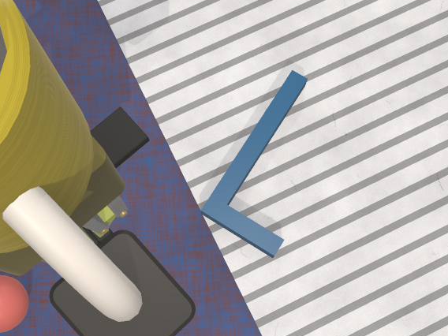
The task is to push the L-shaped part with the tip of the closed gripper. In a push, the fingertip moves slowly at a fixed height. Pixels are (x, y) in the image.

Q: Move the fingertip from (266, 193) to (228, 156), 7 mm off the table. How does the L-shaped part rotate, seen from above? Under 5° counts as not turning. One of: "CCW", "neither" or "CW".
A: CW
